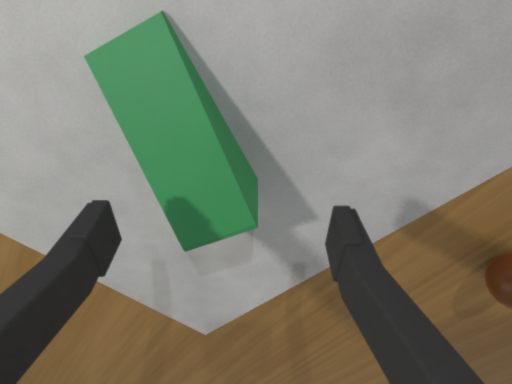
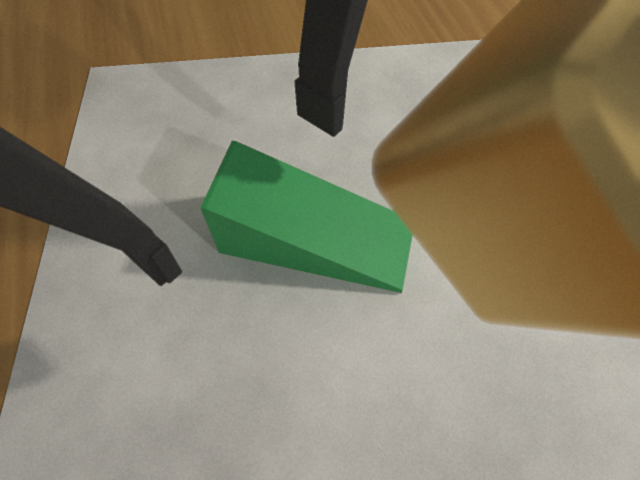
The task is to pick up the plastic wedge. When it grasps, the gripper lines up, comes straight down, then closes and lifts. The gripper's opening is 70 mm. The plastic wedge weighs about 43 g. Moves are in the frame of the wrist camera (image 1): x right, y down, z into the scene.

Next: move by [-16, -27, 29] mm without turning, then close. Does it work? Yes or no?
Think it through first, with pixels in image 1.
Open fingertips: [107, 149] and [274, 153]
Their height above the table: 7 mm
Way in: clear.
The fingers overlap it by 22 mm from their tips.
Width at the pads: 44 mm
Once gripped, the pads press on it about 10° from head-on.
Weight: about 43 g
Center of mass: [192, 158], 1 mm horizontally from the middle of where it's gripped
The pads can hold that.
Answer: Yes

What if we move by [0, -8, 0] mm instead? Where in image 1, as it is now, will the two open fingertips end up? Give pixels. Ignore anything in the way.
[116, 196] and [328, 201]
